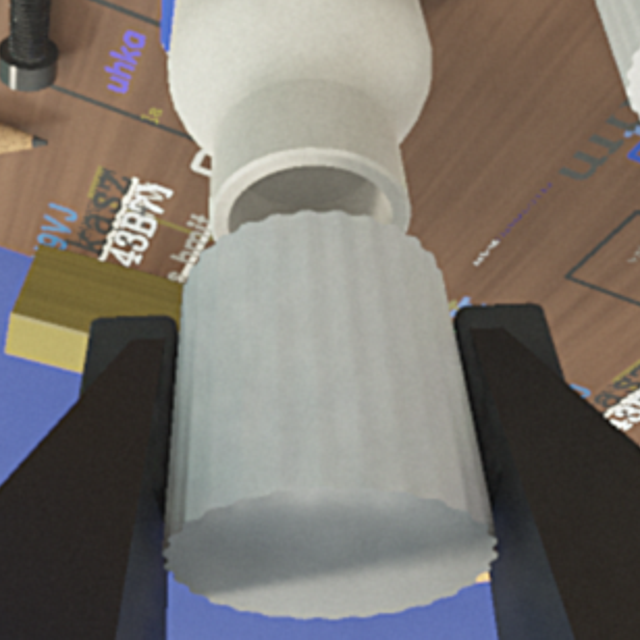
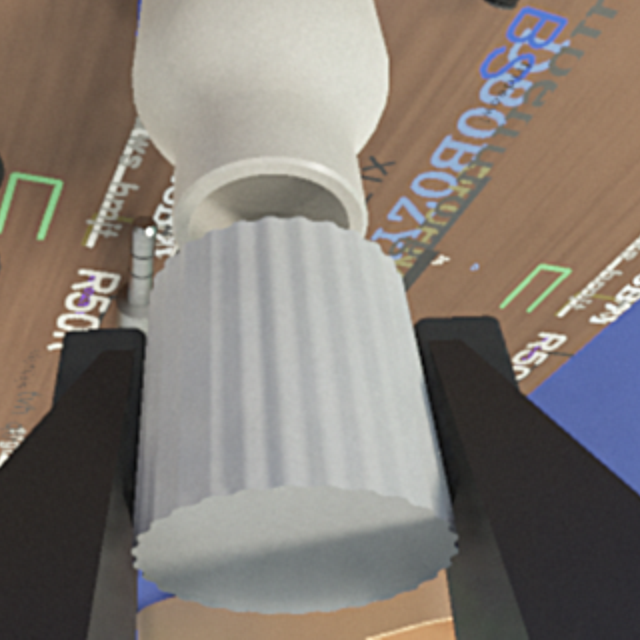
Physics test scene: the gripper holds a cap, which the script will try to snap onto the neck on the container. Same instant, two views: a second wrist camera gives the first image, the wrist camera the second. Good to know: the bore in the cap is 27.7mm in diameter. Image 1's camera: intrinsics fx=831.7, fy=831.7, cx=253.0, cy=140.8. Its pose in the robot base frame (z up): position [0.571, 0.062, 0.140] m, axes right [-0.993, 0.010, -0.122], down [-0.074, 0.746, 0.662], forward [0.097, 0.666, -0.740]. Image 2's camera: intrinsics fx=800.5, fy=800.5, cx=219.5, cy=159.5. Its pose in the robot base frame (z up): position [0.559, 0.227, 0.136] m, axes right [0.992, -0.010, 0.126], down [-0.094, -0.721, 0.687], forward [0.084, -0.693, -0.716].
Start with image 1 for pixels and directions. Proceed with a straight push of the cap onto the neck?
Yes. It's lined up and straight, so guide it straight on.
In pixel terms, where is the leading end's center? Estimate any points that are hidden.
(312, 297)
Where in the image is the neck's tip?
(309, 224)
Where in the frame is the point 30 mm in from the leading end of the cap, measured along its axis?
(328, 553)
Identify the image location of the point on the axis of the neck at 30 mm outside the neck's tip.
(324, 435)
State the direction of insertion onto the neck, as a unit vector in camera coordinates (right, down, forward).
[0.00, -0.68, 0.74]
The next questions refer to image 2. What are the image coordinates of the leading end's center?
(275, 302)
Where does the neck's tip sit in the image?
(269, 231)
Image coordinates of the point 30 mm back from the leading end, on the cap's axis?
(293, 550)
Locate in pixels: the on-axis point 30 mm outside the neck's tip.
(282, 436)
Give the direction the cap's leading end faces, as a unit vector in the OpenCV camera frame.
[-0.01, -0.68, 0.73]
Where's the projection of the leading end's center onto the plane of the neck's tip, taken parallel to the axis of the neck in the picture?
(271, 230)
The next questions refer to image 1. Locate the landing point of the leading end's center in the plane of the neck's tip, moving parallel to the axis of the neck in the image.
(307, 224)
